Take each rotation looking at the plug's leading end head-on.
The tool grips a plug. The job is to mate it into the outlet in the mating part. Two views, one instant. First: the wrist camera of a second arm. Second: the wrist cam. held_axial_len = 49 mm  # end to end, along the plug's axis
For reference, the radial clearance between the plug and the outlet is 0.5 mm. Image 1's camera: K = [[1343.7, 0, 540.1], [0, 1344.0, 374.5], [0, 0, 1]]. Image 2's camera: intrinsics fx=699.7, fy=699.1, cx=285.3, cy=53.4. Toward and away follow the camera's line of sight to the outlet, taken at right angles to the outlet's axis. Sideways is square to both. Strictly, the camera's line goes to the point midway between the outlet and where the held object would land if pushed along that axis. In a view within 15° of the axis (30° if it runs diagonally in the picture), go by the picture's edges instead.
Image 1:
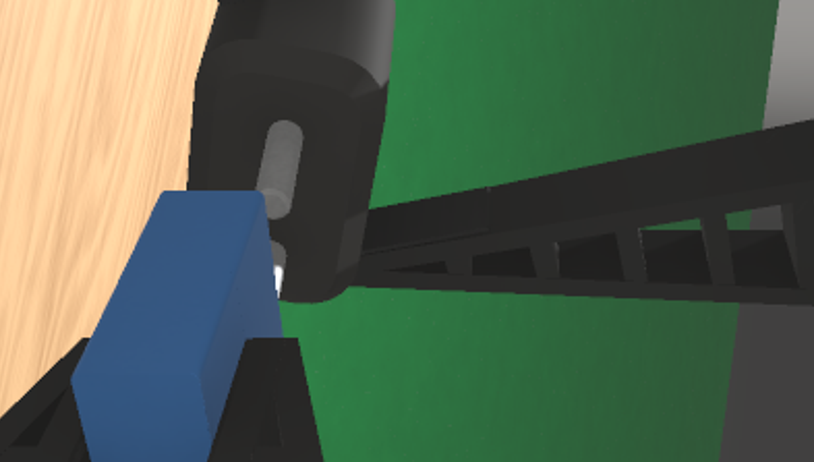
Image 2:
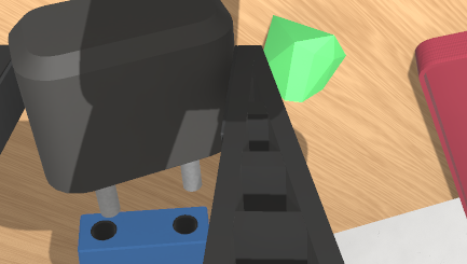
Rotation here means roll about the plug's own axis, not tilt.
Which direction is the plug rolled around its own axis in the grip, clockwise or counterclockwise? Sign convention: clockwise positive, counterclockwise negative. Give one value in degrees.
+25
